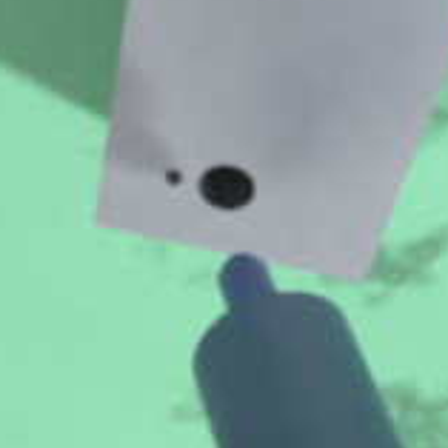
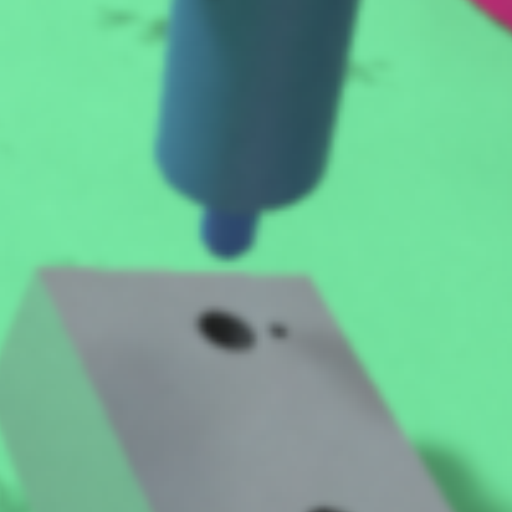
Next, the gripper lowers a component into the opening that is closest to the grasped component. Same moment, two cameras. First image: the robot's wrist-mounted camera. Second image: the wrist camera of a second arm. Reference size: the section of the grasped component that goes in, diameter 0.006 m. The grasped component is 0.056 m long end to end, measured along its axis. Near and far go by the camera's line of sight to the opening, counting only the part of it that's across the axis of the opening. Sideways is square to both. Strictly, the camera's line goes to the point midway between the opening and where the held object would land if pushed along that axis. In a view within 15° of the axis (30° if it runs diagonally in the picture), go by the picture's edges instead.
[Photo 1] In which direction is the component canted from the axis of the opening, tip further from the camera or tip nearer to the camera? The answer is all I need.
further
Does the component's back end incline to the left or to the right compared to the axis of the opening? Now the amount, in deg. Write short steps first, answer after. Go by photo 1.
Tip at (239, 267)
20 mm back along its center line: (287, 393)
If it were straight, that would be at (222, 400)
The difference has a component of 63.3 px to the right
At about 9.86 px/mm, that's 63.3 / 9.86 = 6.4 mm
Its back end leans asin(6.4 / 20) = 19° that way, so its tip points to the left
Answer: right, 19 deg
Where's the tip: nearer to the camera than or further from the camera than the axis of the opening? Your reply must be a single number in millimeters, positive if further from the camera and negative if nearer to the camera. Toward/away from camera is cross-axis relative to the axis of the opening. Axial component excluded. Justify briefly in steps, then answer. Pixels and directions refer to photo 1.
Photo 1: tip at (239, 267), opening at (226, 188)
Photo 2: tip at (226, 245), opening at (226, 330)
Let g be the gap along the axis, d the offset away from photo 1's camera, and s the offset to the right in photo 1
s ≈ 2.7 mm
In photo 1 it looks 8.6 mm out along the axis: 0.63 g + 0.78 d - 0.01 s = 8.6
In photo 2 it looks -4.1 mm across the axis (right is positive): -0.69 d - 0.73 s = -4.1
Solving: g = 9.9 mm, d = 3.1 mm
Answer: 3.1
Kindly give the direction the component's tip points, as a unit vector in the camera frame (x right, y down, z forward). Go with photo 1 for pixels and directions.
[-0.25, -0.68, 0.69]
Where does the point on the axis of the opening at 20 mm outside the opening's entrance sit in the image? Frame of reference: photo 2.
(298, 189)
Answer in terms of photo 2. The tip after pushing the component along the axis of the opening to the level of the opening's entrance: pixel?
(192, 313)
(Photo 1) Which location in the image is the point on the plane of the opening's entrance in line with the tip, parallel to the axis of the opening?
(246, 211)
